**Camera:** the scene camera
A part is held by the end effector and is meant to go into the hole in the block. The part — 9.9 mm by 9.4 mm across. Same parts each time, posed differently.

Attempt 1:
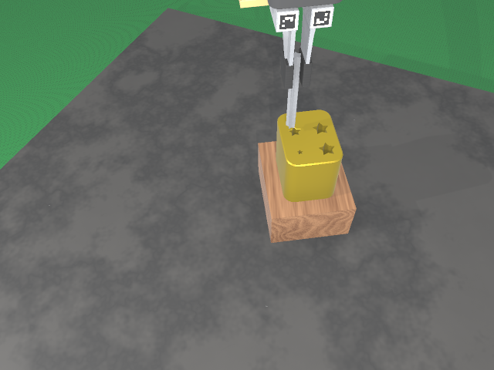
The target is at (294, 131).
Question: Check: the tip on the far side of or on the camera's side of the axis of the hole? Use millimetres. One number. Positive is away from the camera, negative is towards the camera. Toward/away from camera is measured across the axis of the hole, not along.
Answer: -1
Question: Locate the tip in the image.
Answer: (290, 125)
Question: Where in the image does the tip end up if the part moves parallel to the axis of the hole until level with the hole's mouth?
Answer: (290, 131)
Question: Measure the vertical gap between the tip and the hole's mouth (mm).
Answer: 10

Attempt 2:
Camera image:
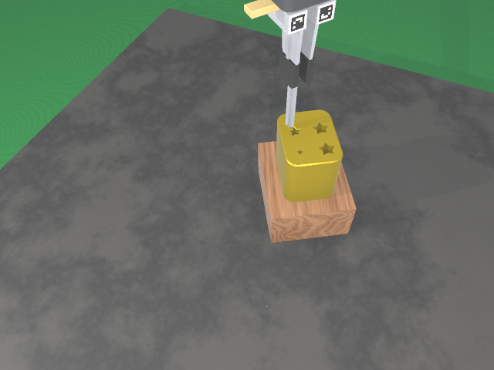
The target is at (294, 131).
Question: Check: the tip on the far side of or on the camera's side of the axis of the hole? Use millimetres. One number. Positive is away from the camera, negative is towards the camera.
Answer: 4
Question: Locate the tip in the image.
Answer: (289, 124)
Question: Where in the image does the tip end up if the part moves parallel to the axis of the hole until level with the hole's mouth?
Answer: (289, 128)
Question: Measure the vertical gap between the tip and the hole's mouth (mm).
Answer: 5

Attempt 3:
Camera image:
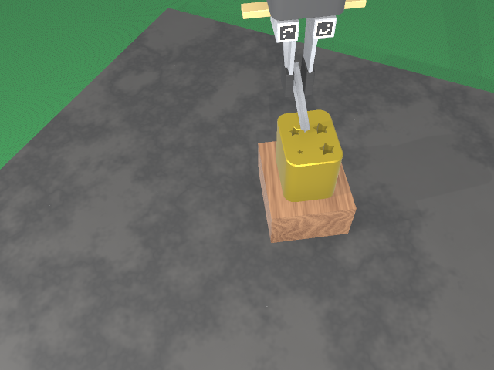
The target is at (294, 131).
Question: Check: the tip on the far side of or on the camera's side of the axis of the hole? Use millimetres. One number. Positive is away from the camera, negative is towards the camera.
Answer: 3
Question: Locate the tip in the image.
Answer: (305, 128)
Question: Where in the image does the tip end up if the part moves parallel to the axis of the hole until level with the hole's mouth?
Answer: (305, 130)
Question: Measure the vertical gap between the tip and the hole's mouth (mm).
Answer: 3

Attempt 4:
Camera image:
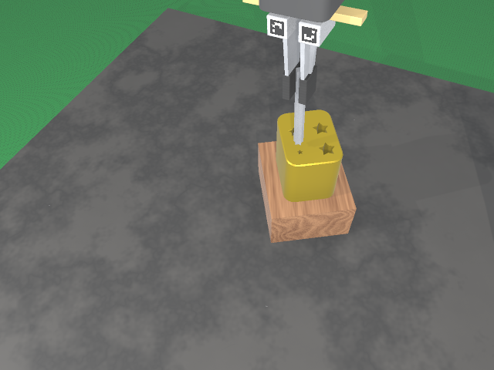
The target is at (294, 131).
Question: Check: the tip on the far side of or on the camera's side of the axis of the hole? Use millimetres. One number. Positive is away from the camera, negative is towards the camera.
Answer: -22
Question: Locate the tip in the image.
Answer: (298, 142)
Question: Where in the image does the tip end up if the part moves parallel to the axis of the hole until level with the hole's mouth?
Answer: (297, 147)
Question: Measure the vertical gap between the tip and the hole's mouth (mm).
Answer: 8

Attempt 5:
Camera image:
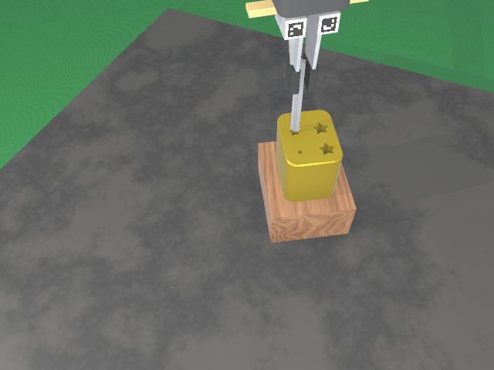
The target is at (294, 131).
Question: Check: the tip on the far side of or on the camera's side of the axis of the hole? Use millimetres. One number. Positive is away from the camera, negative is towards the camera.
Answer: 0
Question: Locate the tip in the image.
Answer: (295, 129)
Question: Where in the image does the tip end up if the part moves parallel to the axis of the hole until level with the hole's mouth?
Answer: (294, 131)
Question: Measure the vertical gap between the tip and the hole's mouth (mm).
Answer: 3
